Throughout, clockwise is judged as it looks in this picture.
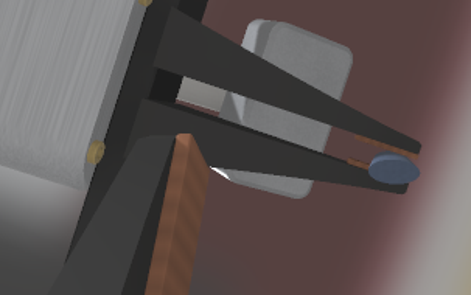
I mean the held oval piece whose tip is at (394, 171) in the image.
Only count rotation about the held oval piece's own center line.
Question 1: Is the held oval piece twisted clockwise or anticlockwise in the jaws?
anticlockwise
